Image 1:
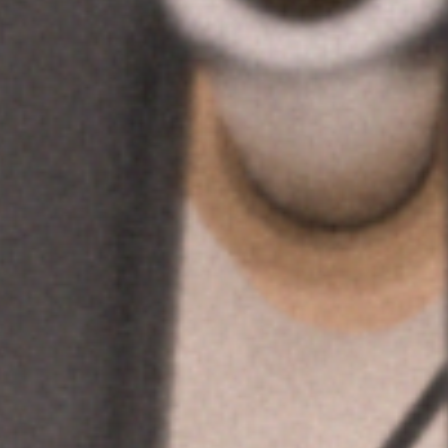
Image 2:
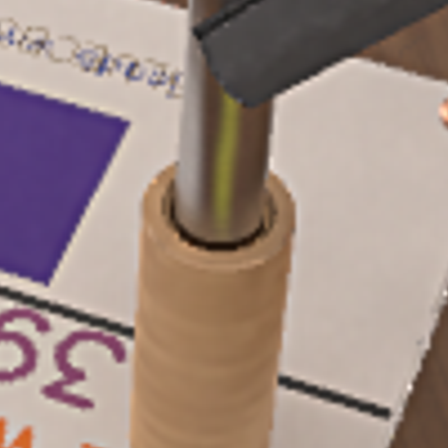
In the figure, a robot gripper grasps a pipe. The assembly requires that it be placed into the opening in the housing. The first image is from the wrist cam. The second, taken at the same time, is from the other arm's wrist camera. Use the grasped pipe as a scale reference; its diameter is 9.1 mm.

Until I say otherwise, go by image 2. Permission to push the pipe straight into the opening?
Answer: Yes. It's lined up and straight, so guide it straight in.
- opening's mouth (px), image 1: [337, 127]
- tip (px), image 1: [335, 126]
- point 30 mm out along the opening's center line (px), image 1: [319, 26]
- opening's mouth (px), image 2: [218, 208]
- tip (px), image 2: [218, 208]
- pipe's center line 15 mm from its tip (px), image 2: [227, 106]
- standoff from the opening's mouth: 0.2 mm
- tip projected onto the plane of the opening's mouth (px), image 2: [218, 209]
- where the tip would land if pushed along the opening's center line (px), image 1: [335, 126]
